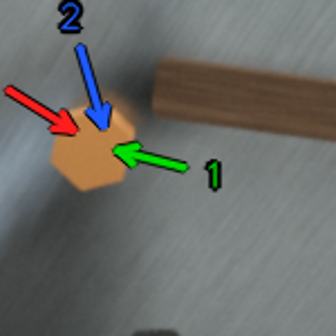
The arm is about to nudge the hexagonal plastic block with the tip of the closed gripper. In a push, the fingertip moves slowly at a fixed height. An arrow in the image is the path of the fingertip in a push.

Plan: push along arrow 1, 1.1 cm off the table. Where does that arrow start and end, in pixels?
From (184, 167) to (117, 150)

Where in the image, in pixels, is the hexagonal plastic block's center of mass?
(94, 144)

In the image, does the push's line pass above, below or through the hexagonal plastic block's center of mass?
Through it

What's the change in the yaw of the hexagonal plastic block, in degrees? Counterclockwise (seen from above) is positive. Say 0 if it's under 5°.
0
